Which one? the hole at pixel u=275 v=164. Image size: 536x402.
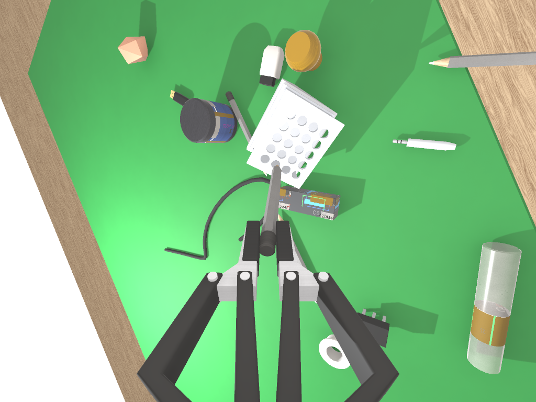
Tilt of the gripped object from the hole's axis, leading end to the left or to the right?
right
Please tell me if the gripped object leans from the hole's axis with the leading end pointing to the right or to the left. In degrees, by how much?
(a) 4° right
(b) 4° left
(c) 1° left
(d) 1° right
a
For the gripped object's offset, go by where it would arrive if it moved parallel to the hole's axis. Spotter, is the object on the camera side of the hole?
Yes
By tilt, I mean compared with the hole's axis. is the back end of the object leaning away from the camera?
no
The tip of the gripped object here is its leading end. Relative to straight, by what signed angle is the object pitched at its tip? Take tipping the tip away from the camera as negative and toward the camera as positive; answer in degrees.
-4°
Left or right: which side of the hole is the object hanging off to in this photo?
right
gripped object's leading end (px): [277, 164]
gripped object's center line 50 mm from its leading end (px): [274, 184]
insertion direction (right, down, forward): [0.00, -0.54, 0.84]
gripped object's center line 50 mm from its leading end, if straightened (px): [279, 188]
